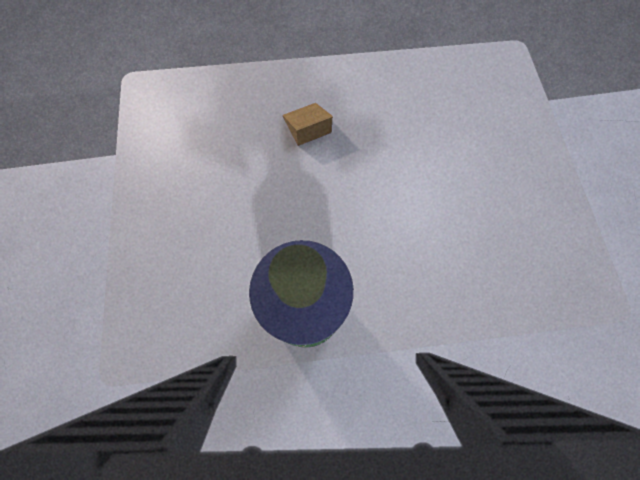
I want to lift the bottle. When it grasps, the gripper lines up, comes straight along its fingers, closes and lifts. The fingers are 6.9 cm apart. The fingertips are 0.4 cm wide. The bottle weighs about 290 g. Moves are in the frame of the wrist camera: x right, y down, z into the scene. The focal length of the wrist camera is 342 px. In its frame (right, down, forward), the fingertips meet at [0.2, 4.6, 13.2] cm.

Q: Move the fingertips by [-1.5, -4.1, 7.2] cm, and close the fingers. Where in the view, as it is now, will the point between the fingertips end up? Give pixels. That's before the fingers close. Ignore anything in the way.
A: [298, 248]

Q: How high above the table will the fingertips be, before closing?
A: 12.5 cm

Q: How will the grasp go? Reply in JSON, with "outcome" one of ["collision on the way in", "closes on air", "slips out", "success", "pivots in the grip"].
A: {"outcome": "success"}

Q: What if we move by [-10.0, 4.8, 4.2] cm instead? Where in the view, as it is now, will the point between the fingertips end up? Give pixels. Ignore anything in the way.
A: [128, 424]

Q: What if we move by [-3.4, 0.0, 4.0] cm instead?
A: [257, 331]

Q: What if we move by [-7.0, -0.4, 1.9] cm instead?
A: [166, 335]

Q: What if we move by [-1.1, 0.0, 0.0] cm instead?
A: [297, 359]
